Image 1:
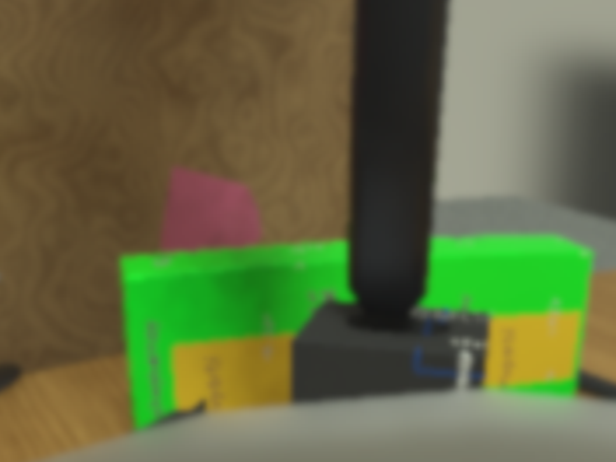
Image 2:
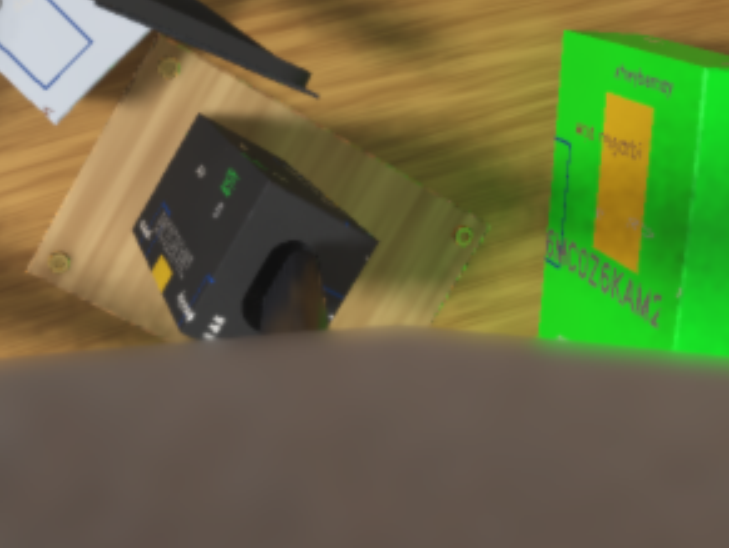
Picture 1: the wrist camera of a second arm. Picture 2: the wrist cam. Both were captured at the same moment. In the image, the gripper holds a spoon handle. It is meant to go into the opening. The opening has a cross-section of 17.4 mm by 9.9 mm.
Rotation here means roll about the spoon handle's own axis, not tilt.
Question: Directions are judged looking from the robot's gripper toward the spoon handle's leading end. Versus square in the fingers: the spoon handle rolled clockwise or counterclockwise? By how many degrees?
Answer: clockwise, 30°

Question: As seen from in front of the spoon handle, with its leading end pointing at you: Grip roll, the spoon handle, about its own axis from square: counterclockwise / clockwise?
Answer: counterclockwise
